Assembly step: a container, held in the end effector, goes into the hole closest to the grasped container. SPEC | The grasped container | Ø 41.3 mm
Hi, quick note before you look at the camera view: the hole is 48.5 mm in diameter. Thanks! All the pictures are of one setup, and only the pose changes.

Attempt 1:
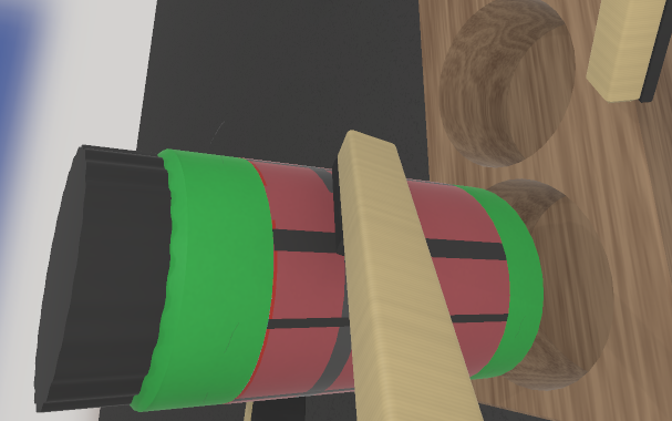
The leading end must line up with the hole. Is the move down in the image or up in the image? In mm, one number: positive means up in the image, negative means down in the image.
0.0
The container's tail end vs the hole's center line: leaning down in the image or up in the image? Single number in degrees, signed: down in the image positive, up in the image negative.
0
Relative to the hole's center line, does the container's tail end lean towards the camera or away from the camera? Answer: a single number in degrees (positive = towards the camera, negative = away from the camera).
0

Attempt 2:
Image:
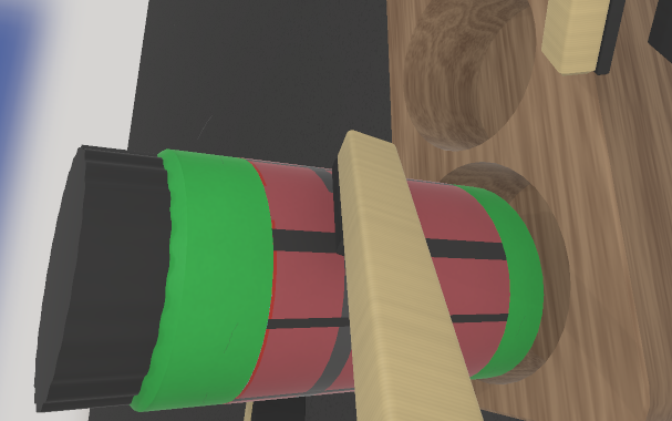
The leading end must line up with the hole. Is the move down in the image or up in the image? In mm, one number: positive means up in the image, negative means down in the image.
2.4
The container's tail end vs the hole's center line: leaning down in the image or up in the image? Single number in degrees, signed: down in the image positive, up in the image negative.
0
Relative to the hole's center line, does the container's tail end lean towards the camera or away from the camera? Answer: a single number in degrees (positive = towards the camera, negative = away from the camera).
0

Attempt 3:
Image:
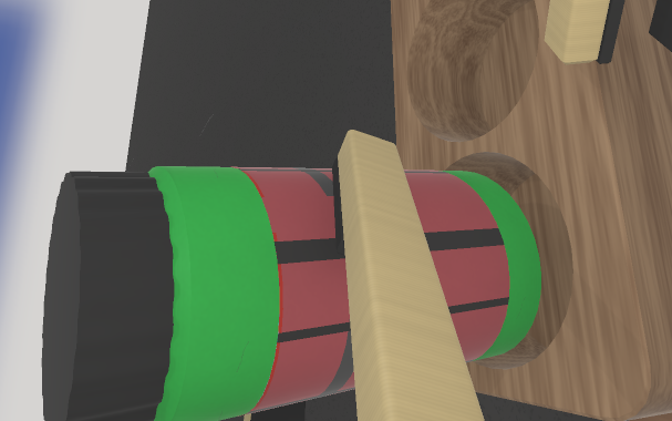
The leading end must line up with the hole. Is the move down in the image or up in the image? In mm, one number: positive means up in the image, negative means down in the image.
1.2
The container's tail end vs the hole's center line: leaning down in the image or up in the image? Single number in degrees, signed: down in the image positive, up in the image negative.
6
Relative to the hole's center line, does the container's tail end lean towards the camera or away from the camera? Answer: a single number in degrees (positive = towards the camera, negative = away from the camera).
1

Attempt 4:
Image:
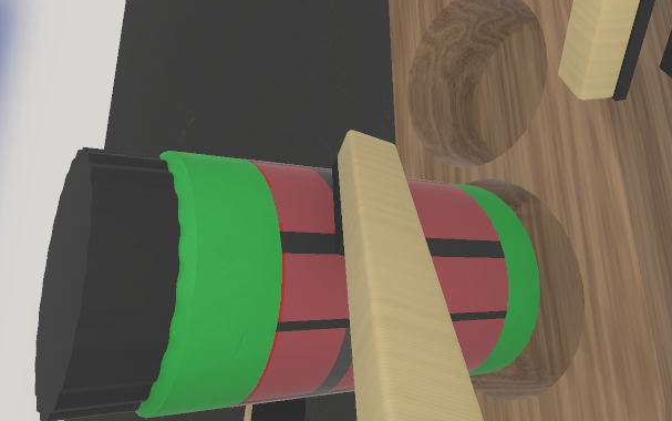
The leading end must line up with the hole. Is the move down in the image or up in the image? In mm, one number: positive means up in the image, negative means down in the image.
-1.8
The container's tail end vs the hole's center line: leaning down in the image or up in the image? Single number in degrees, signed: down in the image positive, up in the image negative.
0
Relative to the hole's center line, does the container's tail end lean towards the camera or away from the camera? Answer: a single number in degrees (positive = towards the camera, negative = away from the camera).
0

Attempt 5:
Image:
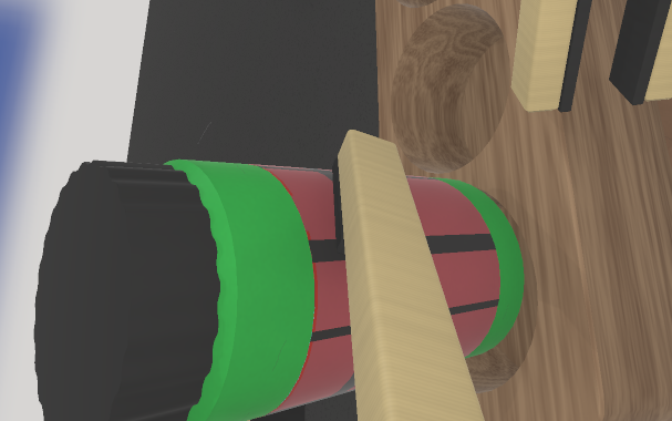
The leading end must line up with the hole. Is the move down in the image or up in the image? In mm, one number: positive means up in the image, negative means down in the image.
-4.4
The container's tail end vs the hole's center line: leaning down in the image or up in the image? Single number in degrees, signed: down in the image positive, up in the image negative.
4
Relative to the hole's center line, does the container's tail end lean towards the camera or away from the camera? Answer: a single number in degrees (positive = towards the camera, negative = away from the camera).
11

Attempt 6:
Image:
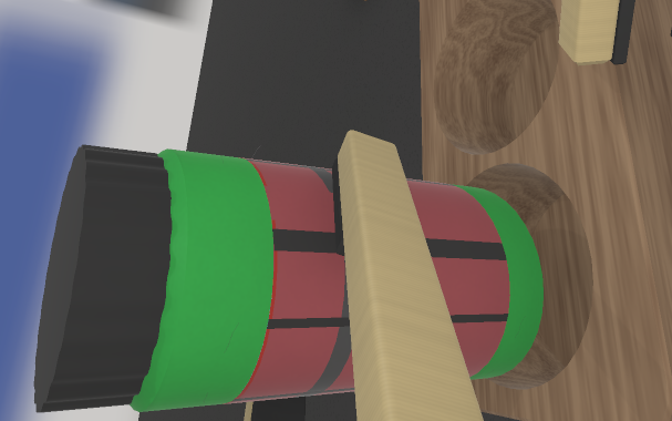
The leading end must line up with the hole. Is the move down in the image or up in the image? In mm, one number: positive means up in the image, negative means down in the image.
2.7
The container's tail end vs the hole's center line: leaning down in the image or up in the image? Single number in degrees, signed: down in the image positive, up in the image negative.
4
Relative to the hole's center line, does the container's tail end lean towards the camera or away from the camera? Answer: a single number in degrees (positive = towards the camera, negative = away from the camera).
6

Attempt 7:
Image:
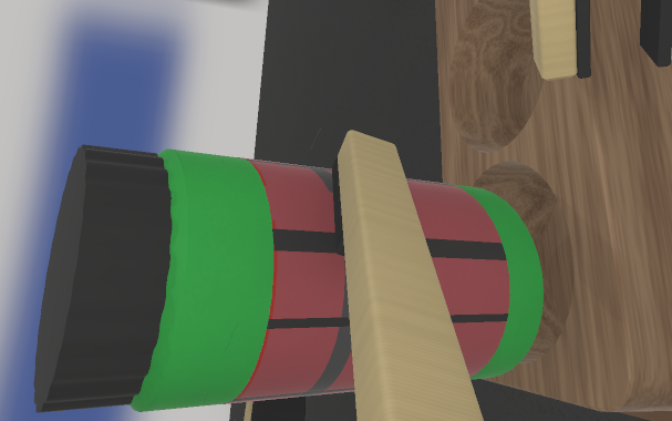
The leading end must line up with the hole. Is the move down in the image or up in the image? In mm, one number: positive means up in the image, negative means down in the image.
5.2
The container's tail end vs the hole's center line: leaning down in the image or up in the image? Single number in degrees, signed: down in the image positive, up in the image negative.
1
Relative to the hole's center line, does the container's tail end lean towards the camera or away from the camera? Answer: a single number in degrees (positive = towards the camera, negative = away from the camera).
13

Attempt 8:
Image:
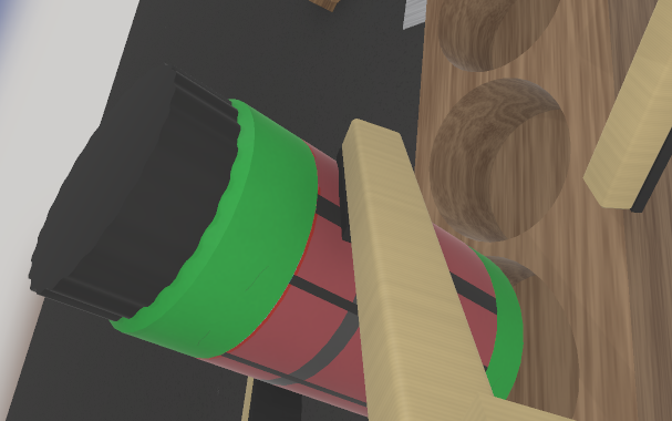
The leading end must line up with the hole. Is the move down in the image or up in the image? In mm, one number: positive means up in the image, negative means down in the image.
-2.5
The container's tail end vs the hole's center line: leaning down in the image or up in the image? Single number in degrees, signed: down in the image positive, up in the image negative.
-11
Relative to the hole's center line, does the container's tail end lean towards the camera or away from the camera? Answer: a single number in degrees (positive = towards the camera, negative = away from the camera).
4
